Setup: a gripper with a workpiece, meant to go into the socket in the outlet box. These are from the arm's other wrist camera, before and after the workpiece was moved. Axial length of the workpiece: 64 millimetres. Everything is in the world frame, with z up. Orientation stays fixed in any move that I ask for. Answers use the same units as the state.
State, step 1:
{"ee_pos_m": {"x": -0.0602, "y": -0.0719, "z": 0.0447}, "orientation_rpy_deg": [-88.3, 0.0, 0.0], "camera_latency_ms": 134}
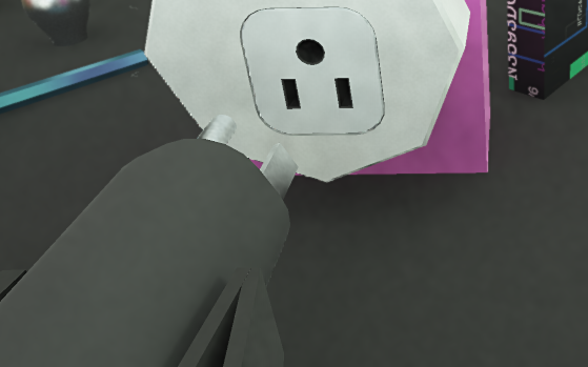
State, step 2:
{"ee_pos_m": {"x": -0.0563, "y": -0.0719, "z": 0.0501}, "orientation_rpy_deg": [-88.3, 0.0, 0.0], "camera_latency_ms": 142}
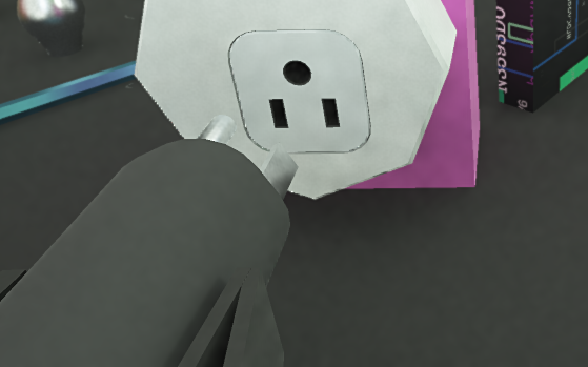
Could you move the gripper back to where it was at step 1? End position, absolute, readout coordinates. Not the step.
{"x": -0.0602, "y": -0.0719, "z": 0.0447}
